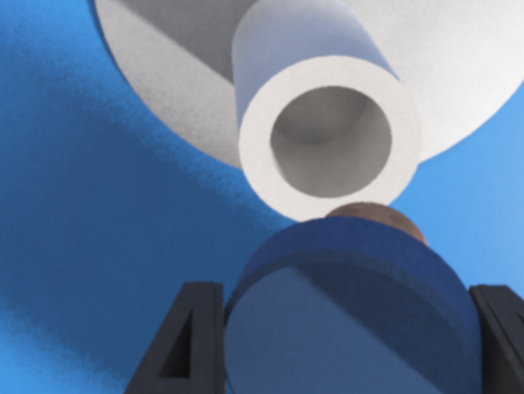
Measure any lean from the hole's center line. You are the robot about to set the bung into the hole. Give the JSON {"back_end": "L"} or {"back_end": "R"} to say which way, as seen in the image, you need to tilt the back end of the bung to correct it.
{"back_end": "R"}
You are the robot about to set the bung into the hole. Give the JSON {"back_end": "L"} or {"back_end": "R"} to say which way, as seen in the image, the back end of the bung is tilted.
{"back_end": "L"}
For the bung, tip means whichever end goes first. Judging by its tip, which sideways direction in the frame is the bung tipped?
Right
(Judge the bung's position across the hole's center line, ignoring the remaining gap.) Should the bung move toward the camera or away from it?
toward
